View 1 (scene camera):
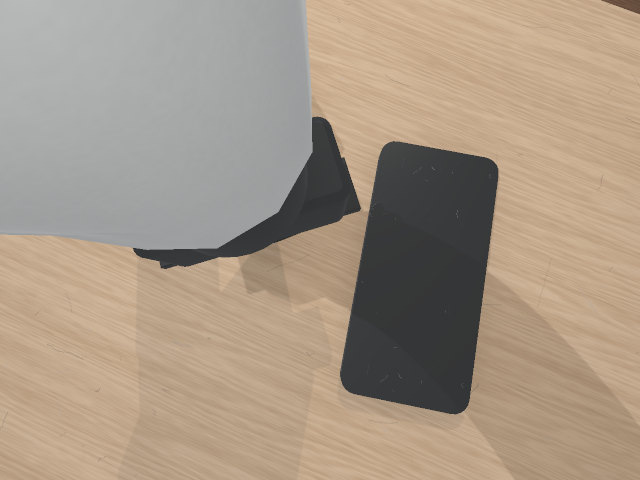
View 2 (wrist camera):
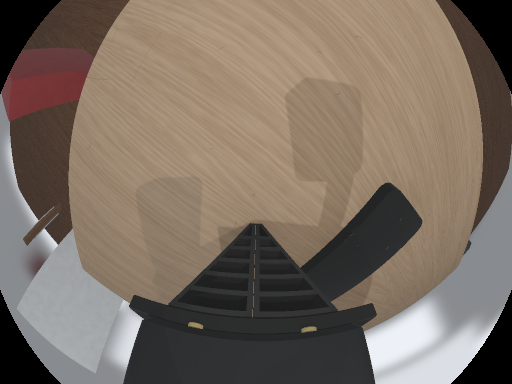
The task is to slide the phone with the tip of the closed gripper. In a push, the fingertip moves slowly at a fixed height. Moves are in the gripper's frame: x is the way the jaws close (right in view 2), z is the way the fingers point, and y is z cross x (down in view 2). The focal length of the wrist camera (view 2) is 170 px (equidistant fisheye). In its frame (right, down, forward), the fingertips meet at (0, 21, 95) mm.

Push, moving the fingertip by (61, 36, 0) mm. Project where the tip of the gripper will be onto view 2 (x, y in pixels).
(335, 263)

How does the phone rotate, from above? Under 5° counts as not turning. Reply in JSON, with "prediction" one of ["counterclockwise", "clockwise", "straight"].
{"prediction": "straight"}
